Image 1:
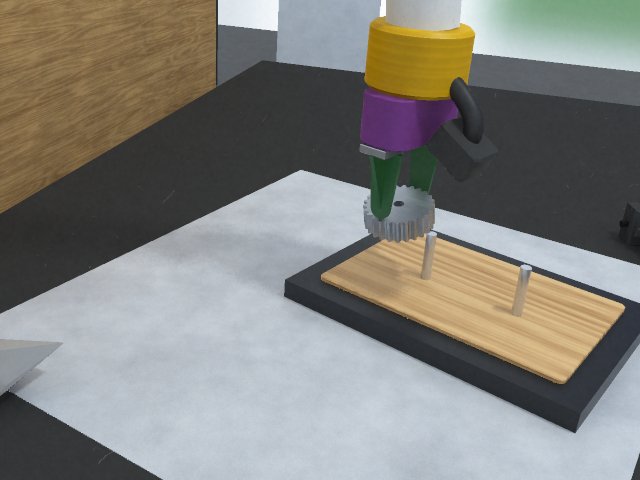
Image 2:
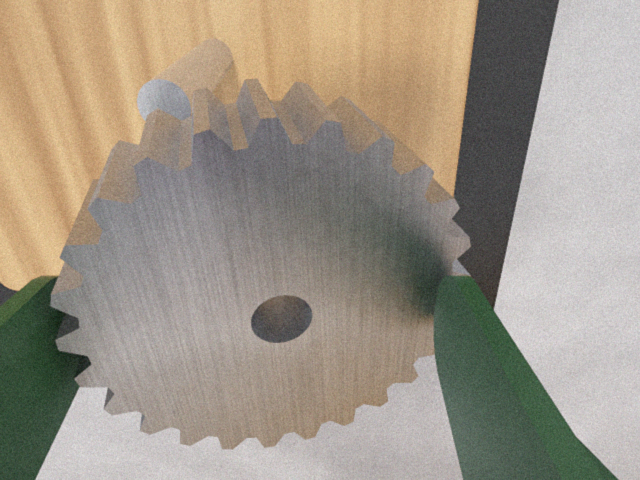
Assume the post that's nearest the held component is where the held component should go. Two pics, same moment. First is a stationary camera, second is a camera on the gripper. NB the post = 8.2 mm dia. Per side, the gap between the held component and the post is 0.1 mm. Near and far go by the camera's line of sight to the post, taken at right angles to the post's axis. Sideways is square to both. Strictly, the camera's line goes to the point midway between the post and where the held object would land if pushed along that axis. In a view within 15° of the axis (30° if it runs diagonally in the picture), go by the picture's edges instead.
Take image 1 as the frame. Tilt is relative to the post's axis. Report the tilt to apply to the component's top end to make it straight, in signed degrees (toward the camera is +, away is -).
-11°
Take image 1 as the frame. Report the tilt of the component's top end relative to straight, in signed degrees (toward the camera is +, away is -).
+11°
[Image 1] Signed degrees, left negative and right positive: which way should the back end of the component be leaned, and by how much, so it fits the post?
+7°
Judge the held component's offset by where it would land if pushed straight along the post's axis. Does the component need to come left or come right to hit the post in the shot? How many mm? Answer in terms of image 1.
Right, 26.5 mm
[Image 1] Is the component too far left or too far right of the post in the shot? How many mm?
Left, 26.5 mm
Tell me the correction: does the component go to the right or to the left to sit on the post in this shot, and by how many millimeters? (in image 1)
To the right, 26.5 millimeters
